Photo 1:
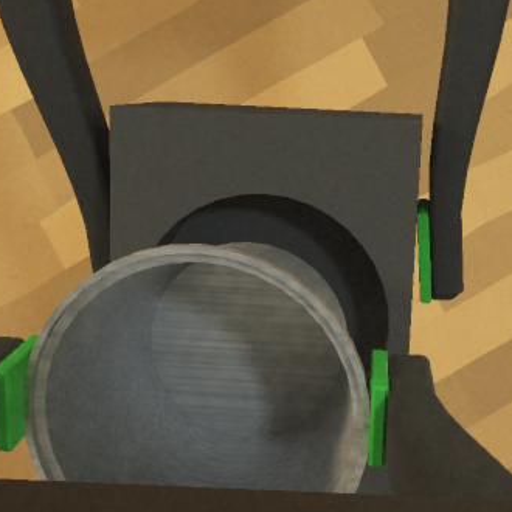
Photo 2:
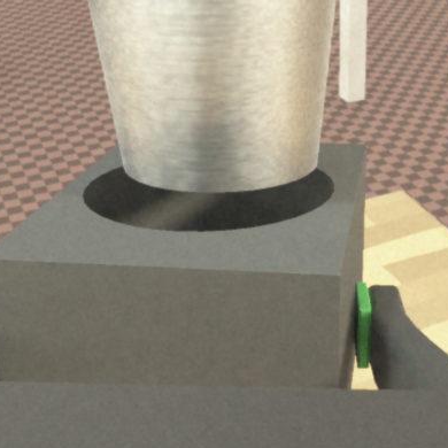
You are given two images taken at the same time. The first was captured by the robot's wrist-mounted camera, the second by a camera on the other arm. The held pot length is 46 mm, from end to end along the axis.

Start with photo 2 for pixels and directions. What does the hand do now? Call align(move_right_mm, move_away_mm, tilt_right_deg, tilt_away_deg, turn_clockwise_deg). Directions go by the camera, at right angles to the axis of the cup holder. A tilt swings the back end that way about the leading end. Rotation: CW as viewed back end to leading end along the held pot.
align(-2.3, -2.4, 0, 0, 0)

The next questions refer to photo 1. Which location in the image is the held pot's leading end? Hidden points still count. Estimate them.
[247, 342]

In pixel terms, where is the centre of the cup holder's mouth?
[260, 322]

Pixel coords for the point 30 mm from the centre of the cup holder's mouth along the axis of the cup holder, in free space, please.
[232, 364]

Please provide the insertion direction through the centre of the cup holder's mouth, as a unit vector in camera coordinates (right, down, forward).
[0.06, -0.23, 0.97]

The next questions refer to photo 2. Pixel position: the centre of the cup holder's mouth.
[210, 186]

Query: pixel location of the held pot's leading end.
[222, 161]

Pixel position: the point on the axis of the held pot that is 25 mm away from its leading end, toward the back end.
[215, 24]

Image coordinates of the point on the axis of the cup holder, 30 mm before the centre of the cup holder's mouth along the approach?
[201, 20]

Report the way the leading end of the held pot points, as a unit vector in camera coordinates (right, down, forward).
[-0.01, 0.91, 0.41]

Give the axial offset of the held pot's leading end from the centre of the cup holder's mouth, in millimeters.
4.0 mm

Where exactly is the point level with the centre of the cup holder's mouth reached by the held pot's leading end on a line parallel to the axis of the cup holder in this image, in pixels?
[223, 181]

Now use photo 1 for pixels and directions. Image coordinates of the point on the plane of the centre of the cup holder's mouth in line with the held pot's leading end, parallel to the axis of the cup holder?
[251, 337]
